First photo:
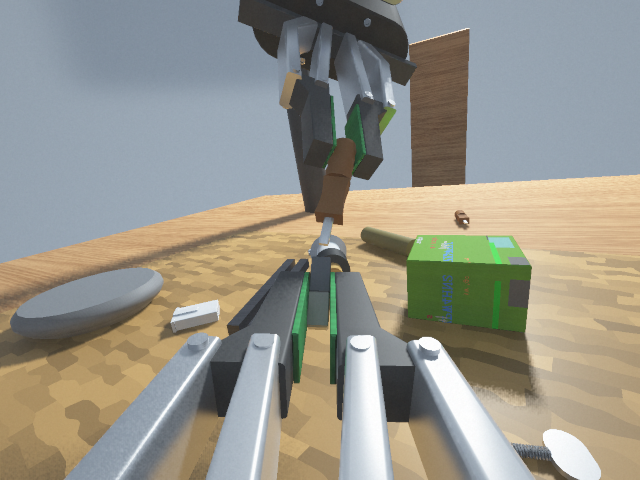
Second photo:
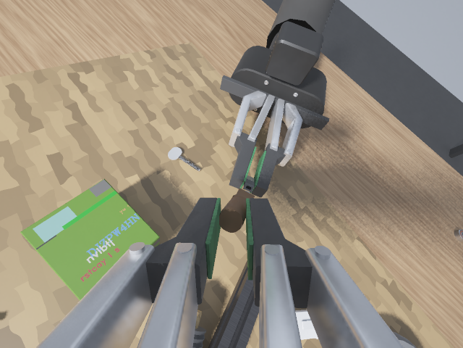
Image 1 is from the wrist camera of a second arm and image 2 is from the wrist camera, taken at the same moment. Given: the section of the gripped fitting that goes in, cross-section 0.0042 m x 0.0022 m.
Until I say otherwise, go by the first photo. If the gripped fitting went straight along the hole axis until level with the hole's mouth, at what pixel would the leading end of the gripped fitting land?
(322, 261)
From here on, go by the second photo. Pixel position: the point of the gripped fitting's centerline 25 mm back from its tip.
(241, 202)
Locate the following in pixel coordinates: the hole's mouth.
(248, 187)
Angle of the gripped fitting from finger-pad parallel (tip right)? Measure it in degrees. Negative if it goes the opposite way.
10.2
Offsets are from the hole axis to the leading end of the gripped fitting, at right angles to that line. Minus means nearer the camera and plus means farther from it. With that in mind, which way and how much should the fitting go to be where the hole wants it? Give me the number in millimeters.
-1.5 mm
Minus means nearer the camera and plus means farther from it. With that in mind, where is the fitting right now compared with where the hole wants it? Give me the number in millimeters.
+1.5 mm
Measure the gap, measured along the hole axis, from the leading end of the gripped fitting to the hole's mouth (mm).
7.6 mm
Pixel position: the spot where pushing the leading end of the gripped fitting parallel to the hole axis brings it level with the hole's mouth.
(247, 189)
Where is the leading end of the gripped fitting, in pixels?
(247, 192)
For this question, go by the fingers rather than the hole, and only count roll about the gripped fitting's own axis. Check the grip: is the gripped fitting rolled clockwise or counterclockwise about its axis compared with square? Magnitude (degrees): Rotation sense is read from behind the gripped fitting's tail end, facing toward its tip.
Unclear from this view: somewhere between 59.0 deg clockwise and 14.0 deg clockwise. A closer look or another angle would help.
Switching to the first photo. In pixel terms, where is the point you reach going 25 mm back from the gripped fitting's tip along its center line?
(333, 196)
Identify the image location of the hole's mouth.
(321, 259)
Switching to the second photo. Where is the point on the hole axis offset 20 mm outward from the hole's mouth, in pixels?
(248, 196)
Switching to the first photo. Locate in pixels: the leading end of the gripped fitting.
(323, 244)
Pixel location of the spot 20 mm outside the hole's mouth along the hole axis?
(324, 217)
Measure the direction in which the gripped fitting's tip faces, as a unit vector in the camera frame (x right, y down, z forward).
[-0.19, 0.87, -0.46]
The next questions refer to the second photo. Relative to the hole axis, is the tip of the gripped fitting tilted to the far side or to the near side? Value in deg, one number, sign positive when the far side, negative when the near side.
3.7
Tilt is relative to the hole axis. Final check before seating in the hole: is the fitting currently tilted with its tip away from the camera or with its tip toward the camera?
It is tilted with its tip 3.7° away from the camera.
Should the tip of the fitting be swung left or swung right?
It should be swung left.
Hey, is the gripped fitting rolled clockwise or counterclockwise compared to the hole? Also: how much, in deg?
Can't tell exactly from this view: probably between 28.0 deg clockwise and 17.0 deg counterclockwise. I'd look again from closer, or from another side.
